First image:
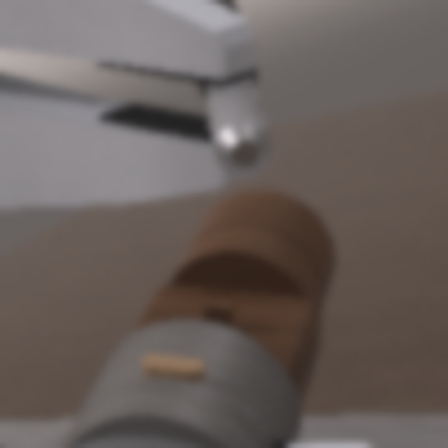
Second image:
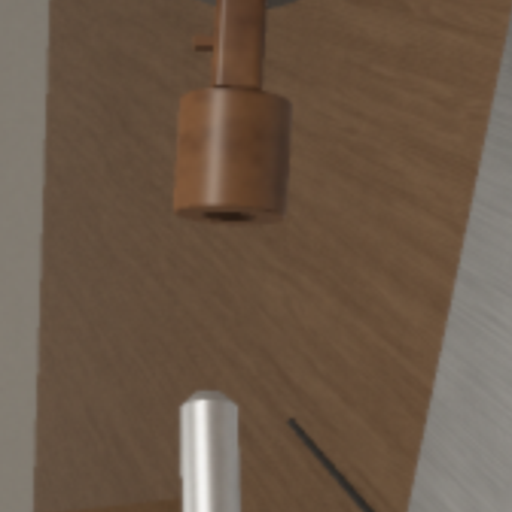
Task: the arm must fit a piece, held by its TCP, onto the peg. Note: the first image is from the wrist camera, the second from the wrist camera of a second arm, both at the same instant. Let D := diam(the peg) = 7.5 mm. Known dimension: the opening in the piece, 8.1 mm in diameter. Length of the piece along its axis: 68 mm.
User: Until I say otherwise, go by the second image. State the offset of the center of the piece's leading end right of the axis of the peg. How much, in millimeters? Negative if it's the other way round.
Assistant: +3.7

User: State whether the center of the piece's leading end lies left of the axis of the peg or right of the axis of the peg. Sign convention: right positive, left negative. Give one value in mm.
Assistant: +3.7

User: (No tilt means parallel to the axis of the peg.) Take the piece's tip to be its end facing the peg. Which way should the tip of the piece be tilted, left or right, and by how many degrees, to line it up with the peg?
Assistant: Right, 5.1 degrees

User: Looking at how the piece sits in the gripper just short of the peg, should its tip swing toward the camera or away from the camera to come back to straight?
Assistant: Its tip should swing 15.5° toward the camera.

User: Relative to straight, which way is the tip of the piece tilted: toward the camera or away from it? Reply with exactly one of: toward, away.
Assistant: away

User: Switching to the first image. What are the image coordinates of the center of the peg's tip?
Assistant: (244, 154)

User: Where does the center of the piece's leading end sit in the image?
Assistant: (266, 253)

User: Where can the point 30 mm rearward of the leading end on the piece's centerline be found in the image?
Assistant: (207, 389)

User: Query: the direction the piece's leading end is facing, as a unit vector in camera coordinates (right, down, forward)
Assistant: [0.27, -0.38, 0.88]

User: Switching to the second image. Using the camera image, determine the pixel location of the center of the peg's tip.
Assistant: (208, 394)

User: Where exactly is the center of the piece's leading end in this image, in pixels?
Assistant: (229, 216)

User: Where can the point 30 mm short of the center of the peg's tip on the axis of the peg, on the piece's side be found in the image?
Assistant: (202, 191)

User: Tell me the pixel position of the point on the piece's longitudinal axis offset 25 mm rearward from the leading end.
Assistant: (239, 43)

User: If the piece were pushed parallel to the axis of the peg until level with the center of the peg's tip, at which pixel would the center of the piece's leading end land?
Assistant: (236, 394)

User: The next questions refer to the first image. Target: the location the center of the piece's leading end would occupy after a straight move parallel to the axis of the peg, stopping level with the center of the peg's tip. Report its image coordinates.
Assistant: (249, 181)

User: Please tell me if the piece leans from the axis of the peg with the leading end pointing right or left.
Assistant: Right

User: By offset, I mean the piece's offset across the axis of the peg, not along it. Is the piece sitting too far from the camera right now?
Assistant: Yes

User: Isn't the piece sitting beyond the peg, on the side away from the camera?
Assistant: Yes
